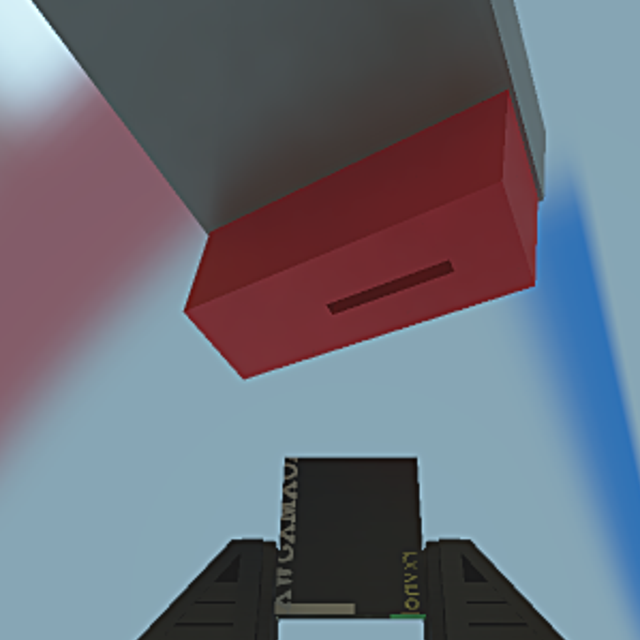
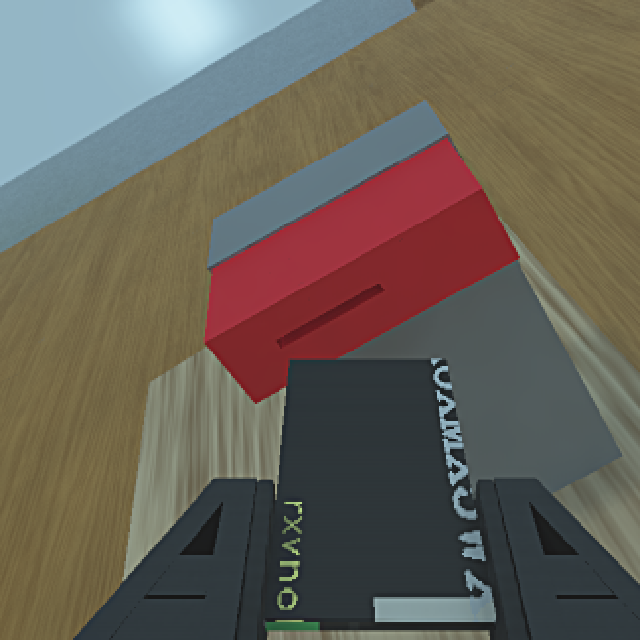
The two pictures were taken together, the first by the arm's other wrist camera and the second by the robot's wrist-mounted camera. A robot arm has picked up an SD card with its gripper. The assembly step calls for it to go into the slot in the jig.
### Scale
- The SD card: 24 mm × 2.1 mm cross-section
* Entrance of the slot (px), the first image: (387, 289)
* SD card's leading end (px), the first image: (351, 460)
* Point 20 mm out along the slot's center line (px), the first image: (373, 374)
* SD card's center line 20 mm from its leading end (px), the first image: (351, 553)
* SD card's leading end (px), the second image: (367, 363)
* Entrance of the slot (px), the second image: (330, 315)
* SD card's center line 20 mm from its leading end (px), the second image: (374, 502)
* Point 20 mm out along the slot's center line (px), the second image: (343, 398)
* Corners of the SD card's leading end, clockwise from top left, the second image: (289, 358), (446, 358), (445, 368), (290, 368)
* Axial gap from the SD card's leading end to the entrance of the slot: 27.2 mm
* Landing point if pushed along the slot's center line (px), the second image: (343, 254)
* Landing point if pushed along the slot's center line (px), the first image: (369, 349)

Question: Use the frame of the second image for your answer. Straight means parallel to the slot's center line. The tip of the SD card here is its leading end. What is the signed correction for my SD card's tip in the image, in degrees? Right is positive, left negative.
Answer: -8°

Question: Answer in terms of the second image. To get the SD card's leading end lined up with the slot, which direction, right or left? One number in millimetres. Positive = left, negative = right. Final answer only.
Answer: 5.0

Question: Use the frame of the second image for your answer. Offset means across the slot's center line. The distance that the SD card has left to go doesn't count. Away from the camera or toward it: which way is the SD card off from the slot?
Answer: toward

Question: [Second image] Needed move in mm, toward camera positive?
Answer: -13.8 mm

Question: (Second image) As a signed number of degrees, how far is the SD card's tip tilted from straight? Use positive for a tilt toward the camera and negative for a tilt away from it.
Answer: +3°

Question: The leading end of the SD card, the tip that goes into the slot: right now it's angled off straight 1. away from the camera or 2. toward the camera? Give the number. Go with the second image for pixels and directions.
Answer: 2

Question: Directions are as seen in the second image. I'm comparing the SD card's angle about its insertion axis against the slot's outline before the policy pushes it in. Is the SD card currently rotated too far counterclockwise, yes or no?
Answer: No.

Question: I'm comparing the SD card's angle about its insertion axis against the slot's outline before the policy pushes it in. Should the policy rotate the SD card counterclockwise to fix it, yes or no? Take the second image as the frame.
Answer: Yes.
